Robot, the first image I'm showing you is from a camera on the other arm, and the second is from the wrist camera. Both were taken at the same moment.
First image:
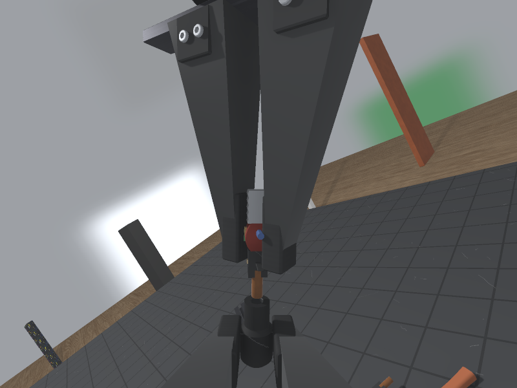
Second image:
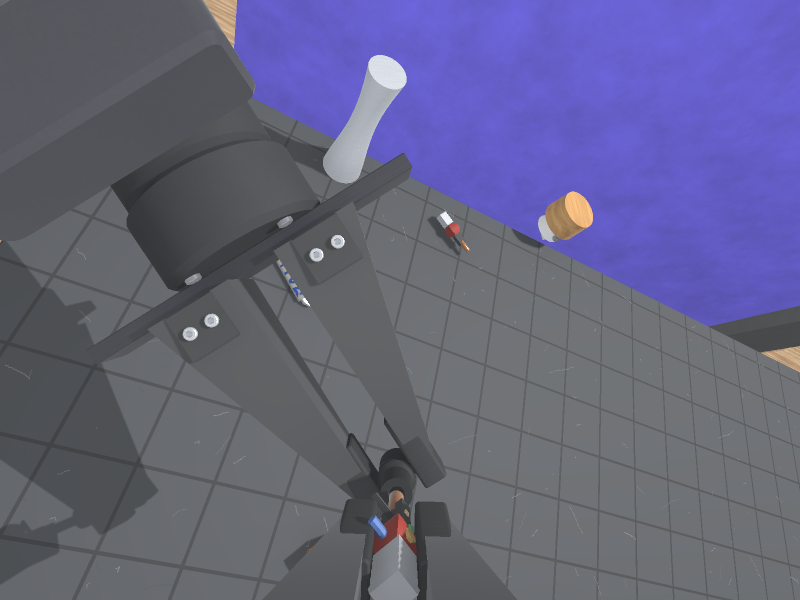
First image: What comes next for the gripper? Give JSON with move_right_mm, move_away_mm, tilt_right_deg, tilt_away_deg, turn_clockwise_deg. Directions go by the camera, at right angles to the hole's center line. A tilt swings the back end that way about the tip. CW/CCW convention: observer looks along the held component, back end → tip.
{"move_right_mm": 0.0, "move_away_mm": 0.0, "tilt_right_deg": 0, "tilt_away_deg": 0, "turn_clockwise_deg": 0}

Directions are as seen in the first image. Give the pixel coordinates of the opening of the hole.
(257, 300)

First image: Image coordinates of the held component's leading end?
(257, 296)

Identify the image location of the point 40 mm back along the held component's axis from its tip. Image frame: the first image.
(258, 200)

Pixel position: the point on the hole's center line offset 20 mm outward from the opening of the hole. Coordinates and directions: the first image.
(257, 253)

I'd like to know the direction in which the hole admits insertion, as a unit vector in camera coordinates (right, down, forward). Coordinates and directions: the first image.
[-0.01, 1.00, 0.09]

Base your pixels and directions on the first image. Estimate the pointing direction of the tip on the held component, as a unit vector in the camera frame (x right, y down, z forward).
[-0.01, 1.00, 0.09]

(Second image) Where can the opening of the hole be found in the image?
(396, 494)

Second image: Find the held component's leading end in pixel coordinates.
(396, 497)

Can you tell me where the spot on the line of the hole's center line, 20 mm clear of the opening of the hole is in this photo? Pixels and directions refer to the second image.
(395, 527)

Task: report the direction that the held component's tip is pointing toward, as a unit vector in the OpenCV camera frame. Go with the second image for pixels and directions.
[0.01, 0.03, 1.00]

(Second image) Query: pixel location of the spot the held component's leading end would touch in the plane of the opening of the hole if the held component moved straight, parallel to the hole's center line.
(396, 494)

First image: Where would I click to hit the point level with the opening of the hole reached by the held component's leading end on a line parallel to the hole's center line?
(257, 300)
